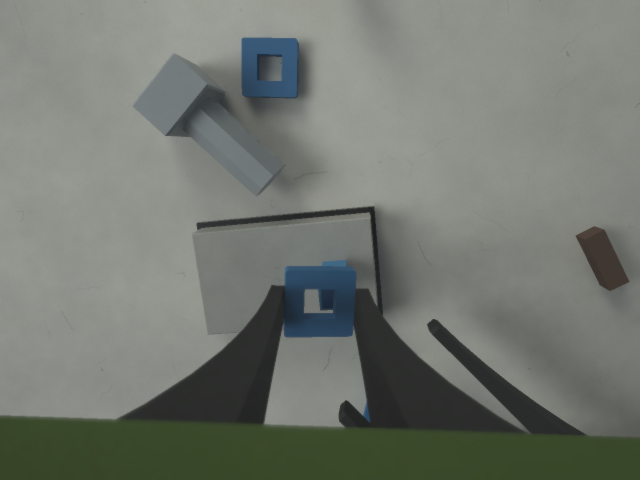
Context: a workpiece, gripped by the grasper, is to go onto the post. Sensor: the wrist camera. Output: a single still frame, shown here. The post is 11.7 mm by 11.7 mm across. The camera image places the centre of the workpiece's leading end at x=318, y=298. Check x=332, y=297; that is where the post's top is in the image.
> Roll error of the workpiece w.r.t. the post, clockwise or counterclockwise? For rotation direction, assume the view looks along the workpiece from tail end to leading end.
Clockwise

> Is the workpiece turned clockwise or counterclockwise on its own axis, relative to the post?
Clockwise

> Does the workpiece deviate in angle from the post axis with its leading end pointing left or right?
Left

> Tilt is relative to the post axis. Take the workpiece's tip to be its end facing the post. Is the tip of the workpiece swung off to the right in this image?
No.

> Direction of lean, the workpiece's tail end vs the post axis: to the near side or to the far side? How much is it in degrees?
0°
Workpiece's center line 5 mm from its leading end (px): x=319, y=303
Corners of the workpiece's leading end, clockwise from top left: x=284, y=265, x=353, y=266, x=350, y=330, x=283, y=330
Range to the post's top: 19.4 cm
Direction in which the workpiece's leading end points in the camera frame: [-0.12, -0.23, 0.97]
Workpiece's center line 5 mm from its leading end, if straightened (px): x=317, y=302
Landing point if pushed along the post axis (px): x=319, y=294
